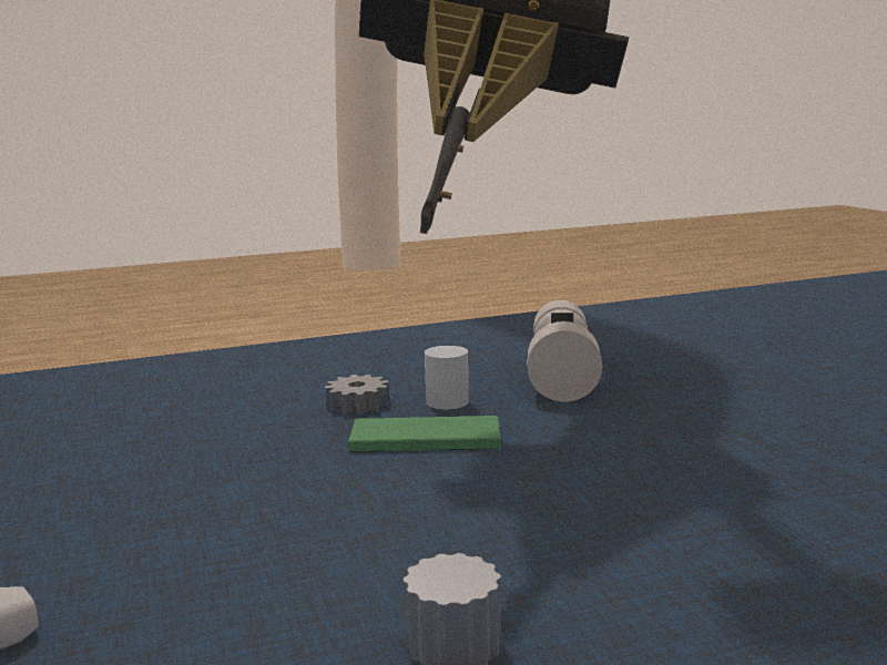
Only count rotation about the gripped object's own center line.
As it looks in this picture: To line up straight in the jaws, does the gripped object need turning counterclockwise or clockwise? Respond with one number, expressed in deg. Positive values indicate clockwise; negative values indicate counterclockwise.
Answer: 0

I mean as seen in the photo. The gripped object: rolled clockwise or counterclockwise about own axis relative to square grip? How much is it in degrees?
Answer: 0 deg

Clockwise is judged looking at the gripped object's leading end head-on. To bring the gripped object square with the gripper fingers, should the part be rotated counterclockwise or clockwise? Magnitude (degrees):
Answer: 0 deg
